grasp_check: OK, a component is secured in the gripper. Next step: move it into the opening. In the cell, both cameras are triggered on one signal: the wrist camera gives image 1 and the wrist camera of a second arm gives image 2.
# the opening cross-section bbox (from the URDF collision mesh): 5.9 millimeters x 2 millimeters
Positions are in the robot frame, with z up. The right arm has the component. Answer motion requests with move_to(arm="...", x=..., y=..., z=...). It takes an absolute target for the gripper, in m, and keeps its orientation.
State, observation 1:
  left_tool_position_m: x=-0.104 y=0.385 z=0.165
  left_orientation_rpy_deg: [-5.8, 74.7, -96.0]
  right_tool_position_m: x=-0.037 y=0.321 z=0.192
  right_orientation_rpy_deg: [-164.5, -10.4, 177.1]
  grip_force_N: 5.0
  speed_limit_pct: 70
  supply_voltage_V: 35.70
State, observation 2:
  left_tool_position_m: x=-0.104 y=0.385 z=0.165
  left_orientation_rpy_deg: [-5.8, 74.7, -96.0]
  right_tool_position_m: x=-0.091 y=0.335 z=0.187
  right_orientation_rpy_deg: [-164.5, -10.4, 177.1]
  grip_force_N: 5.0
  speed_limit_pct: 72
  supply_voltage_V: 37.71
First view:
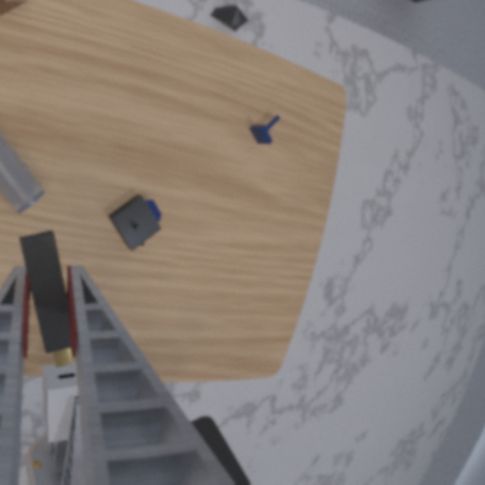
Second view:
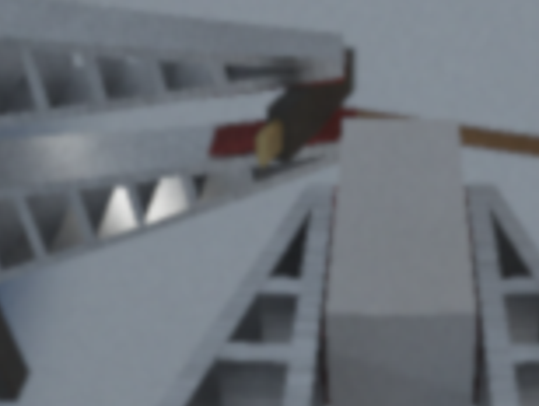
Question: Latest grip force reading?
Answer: 5.0 N
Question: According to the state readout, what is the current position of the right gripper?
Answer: x=-0.091 y=0.335 z=0.187
